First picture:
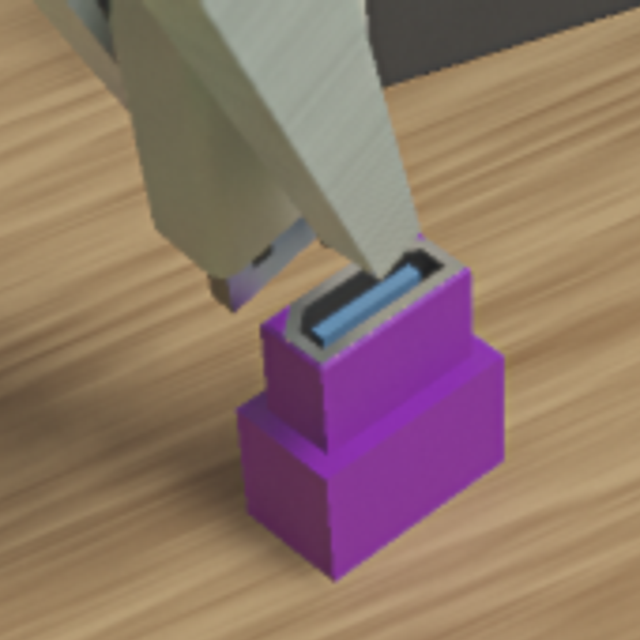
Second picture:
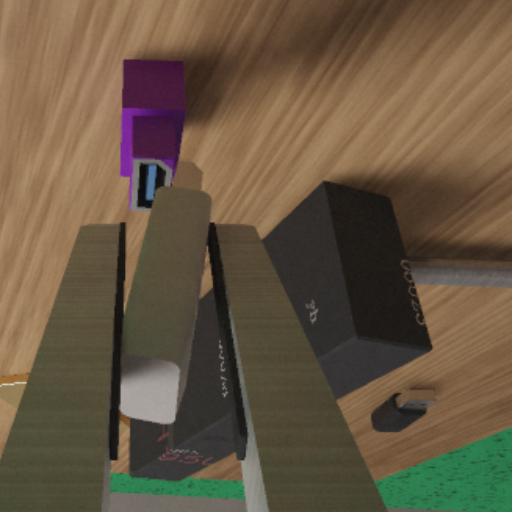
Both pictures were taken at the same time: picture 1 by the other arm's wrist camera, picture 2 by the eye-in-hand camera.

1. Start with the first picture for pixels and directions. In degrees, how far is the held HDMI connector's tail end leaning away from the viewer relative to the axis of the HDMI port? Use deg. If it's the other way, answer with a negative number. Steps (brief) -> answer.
If it were straight, the held HDMI connector would be seen about 49° from end-on
It's seen about 33° from end-on
Its tail end leans 49 - 33 = 16° toward the viewer, so its tip points away from the viewer
So: -16

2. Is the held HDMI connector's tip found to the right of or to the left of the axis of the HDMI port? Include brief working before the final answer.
Tip at [273, 246], HDMI port at [365, 293]
Gap along the axis ≈ 3.8 mm
Pushed straight in, it lands at [276, 281]
Its miss has a component of 88.1 px to the left
Scale that way ≈ 11.74 px/mm
Offset = 88.1 / 11.74 = 7.5 mm
So: Left

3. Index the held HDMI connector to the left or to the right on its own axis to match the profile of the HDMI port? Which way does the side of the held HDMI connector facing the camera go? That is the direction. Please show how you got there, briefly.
Across its tip, its midline runs from [215, 300] to [331, 192]
Matched to the HDMI port, that would run from [212, 297] to [333, 194]
So it's rolled about 3° to the right
So: Left

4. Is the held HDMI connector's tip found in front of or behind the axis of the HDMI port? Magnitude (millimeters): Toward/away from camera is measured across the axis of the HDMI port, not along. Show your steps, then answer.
The first picture: tip at [273, 246], HDMI port at [365, 293]
The second picture: tip at [188, 190], HDMI port at [151, 186]
Let g be the gap along the axis, d the offset away from the first picture's camera, and s the offset to the right in the first picture
s ≈ -7.5 mm
In the first picture it looks 4.2 mm out along the axis: 0.75 g + 0.67 d + 0.01 s = 4.2
In the second picture it looks 6.7 mm across the axis (right is positive): 0.73 d - 0.68 s = 6.7
Solving: g = 3.7 mm, d = 2.2 mm
So: 2.2 mm behind
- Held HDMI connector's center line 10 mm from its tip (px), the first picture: [263, 174]
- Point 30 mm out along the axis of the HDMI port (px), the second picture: [152, 339]
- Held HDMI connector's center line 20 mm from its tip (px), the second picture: [171, 276]
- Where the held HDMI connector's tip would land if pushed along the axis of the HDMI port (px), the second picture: [187, 173]

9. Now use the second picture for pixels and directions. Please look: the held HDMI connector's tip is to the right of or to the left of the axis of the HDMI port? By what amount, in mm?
6.9 mm right

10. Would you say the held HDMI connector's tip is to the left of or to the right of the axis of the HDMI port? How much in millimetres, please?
6.9 mm right
